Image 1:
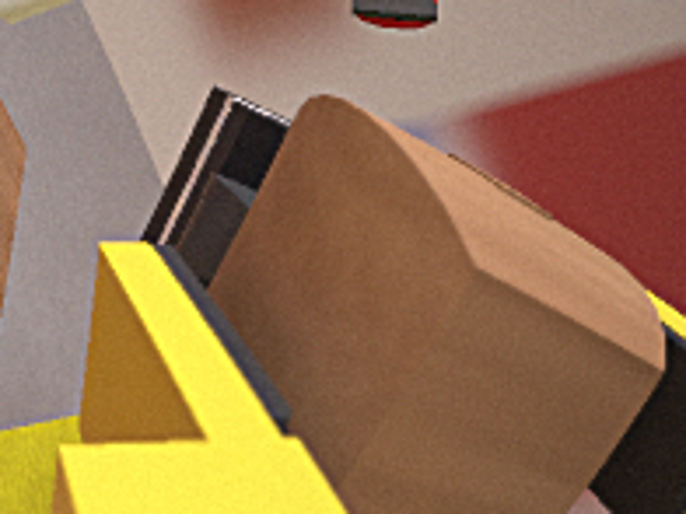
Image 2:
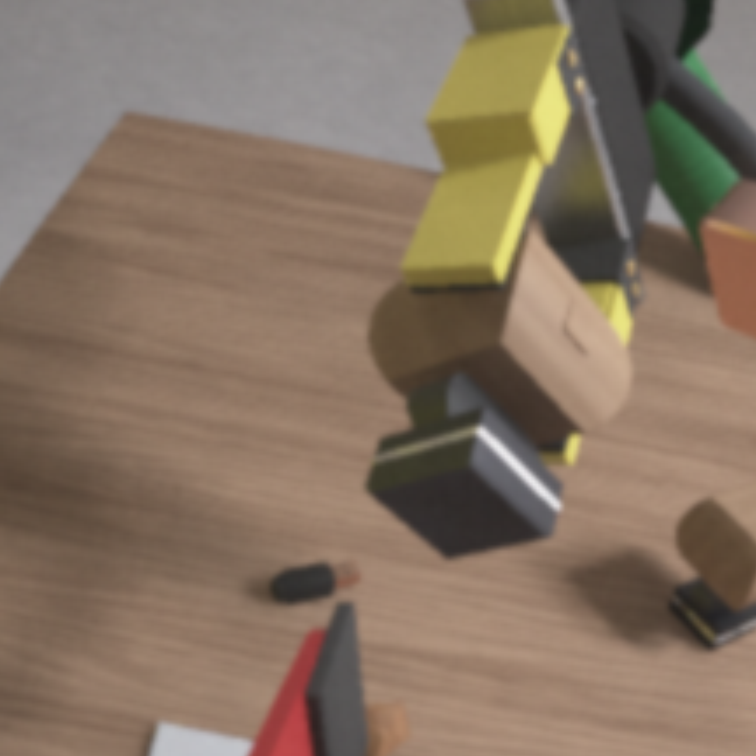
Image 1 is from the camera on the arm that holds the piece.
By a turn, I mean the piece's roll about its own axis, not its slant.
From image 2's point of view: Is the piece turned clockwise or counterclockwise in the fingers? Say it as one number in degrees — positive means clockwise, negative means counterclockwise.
-19
